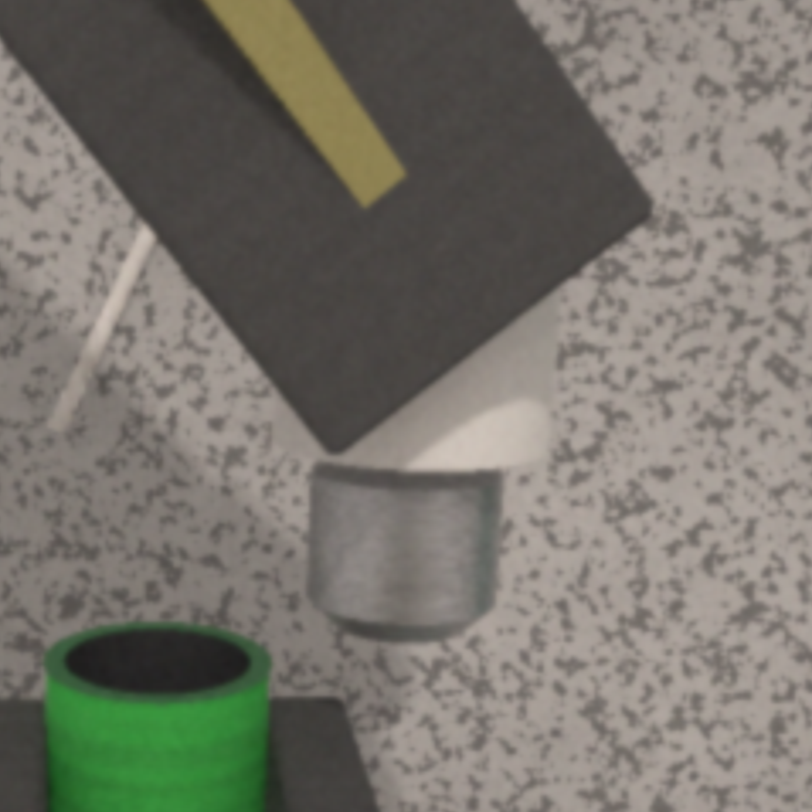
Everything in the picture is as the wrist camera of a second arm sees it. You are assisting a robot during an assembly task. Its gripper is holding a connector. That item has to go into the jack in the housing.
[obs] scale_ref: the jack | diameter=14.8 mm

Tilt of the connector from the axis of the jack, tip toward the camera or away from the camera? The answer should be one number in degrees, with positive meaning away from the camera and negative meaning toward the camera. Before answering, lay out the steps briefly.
Tip at [398, 623]
10 mm back along its center line: [405, 495]
If it were straight, that would be at [406, 496]
The difference has a component of 1.6 px away from the camera
At about 3.68 px/mm, that's 1.6 / 3.68 = 0.4 mm
Its back end leans asin(0.4 / 10) = 2° that way, so its tip points toward the camera
So: -2
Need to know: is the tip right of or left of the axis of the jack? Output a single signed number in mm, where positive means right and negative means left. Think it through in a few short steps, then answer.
Tip at [398, 623], jack at [157, 660]
Gap along the axis ≈ 4.2 mm
Pushed straight in, it lands at [395, 675]
Its miss has a component of 238.5 px right
Scale that way ≈ 12.94 px/mm
Offset = 238.5 / 12.94 = 18.4 mm
So: 18.4
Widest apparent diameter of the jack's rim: 188 px
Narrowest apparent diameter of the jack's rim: 67 px
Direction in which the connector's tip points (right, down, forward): [-0.01, 0.96, 0.29]
